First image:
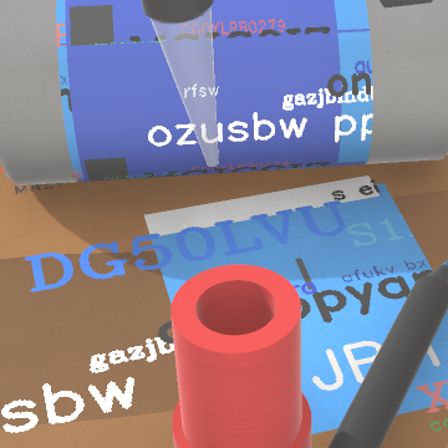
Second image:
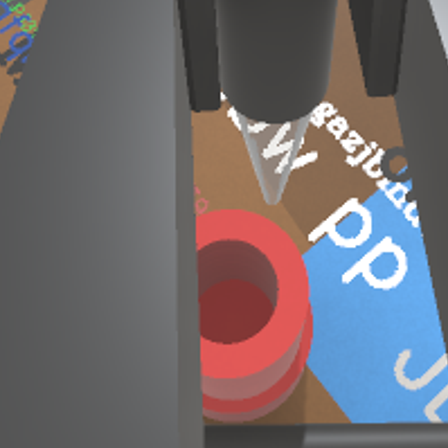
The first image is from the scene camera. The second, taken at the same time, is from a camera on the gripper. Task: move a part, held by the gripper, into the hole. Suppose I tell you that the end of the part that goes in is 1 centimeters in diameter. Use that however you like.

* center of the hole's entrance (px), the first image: (236, 307)
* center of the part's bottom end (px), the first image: (213, 163)
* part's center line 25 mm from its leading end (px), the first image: (185, 35)
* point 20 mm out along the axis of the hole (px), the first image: (231, 223)
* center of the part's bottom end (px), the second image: (272, 197)
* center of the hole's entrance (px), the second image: (228, 290)
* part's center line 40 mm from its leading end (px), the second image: (275, 24)
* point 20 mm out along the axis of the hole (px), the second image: (224, 260)
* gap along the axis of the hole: 0.0267 m
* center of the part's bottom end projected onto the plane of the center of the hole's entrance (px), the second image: (270, 246)
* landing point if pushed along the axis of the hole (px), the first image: (220, 277)
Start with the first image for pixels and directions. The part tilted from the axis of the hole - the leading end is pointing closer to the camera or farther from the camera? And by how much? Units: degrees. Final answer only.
closer, 4°
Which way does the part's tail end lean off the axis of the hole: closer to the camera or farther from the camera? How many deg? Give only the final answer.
farther, 4°
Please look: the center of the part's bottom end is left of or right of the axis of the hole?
left
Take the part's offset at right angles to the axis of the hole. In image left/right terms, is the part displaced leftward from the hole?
Yes
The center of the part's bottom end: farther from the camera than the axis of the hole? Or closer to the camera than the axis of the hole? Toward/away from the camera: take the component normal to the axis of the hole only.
farther
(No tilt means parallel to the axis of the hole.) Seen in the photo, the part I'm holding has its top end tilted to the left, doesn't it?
Yes
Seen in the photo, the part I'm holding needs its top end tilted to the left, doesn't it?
No
